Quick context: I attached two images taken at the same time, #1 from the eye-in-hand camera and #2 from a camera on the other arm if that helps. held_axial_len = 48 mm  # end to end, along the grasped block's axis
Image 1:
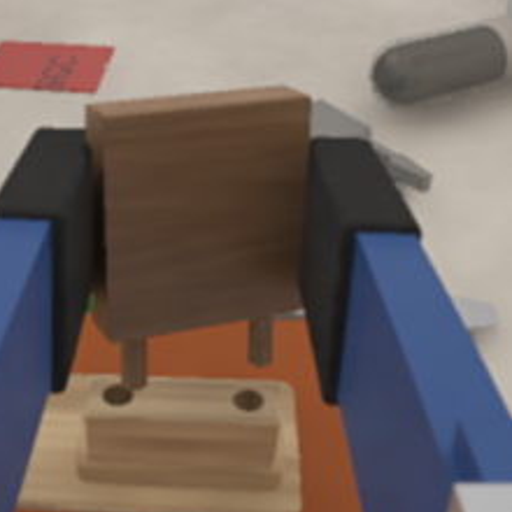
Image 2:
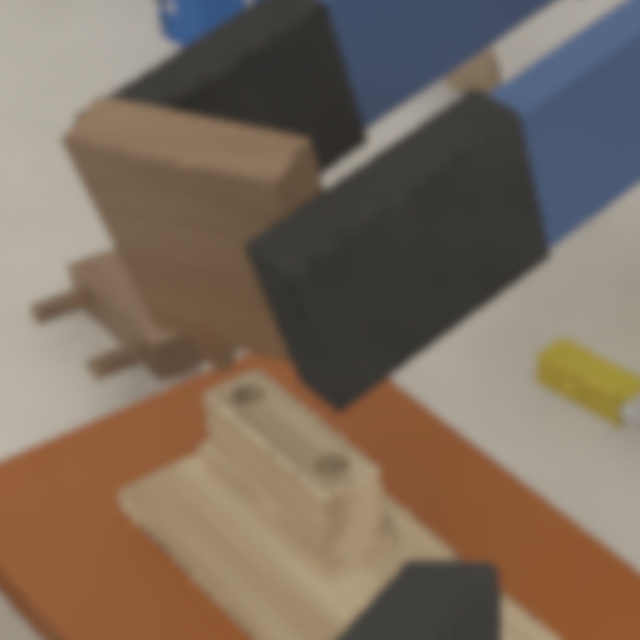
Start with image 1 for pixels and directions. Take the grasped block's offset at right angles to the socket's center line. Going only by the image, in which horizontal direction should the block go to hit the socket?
Leftward

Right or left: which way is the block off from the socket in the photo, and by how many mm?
Right, 2.5 mm

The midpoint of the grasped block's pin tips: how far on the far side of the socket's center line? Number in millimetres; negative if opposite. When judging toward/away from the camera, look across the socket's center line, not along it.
-1.5

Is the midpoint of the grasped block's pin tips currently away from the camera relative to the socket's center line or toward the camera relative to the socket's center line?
Toward

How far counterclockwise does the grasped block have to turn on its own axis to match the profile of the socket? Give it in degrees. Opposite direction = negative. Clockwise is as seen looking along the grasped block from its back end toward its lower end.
-23

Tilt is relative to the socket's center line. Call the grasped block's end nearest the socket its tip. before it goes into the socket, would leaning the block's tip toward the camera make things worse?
yes

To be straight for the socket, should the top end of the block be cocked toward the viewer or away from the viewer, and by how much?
Toward the viewer, 15°

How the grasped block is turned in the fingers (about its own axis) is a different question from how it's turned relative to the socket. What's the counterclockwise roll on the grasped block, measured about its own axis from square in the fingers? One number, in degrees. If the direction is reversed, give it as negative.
+23
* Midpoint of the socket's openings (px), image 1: x=183, y=398
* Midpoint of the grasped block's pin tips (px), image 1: x=198, y=374
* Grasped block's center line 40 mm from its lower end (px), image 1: x=200, y=150
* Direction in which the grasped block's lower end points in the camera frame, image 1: [0.05, 0.96, 0.28]
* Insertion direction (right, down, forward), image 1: [0.06, 0.85, 0.53]
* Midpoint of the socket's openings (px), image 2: x=288, y=428
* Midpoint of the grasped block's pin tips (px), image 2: x=284, y=380
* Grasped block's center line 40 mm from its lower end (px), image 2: x=201, y=185
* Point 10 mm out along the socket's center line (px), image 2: x=283, y=378
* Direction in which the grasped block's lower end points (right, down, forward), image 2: [0.15, 0.54, 0.83]
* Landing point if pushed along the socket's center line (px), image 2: x=288, y=417
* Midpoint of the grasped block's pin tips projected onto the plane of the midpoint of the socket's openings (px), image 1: x=196, y=404

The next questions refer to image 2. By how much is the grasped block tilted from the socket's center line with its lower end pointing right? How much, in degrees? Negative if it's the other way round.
+12
